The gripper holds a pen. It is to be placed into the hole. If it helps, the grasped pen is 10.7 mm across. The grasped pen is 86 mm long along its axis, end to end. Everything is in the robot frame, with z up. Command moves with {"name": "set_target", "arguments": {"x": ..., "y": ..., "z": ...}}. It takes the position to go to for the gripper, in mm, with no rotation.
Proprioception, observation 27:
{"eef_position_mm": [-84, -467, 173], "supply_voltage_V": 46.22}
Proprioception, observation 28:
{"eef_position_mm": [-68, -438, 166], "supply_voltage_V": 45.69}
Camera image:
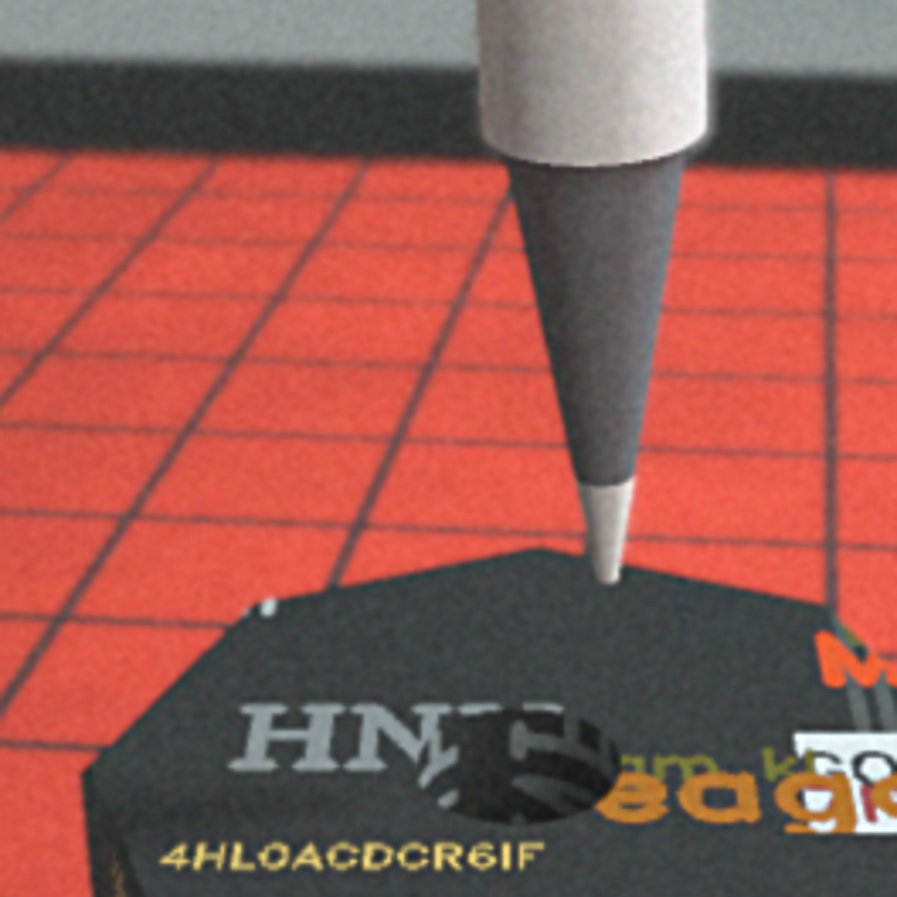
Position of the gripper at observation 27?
[-84, -467, 173]

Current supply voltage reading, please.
45.69 V
